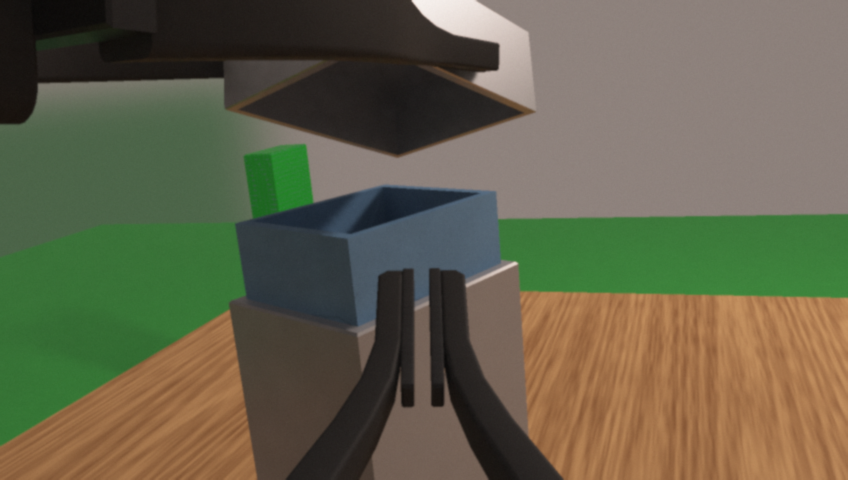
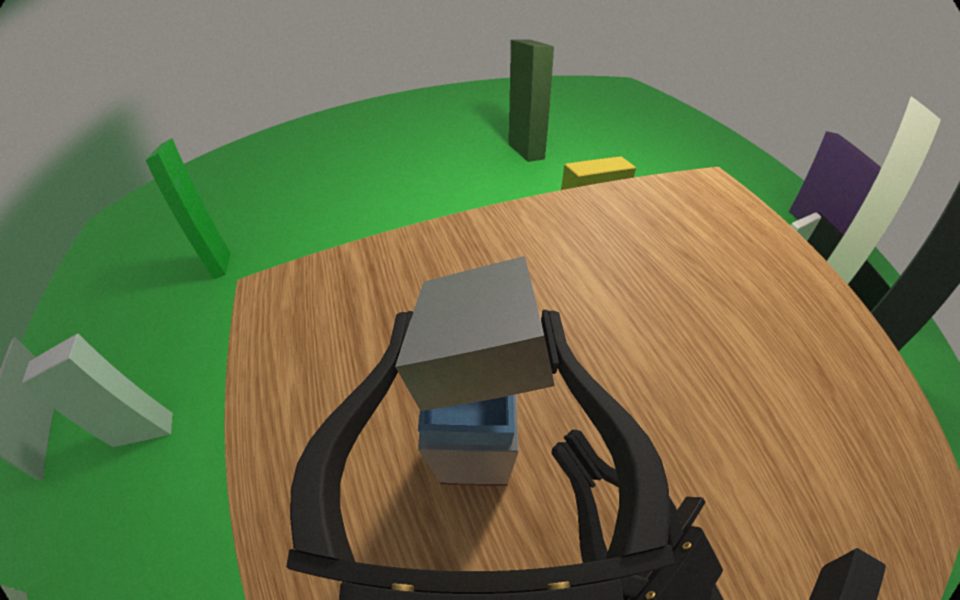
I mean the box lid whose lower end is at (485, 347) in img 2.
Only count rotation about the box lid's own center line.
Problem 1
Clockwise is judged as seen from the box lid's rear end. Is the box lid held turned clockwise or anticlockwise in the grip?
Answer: clockwise
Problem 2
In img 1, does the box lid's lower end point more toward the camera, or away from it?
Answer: toward
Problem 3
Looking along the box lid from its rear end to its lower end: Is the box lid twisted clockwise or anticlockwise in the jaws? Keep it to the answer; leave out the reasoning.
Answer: clockwise
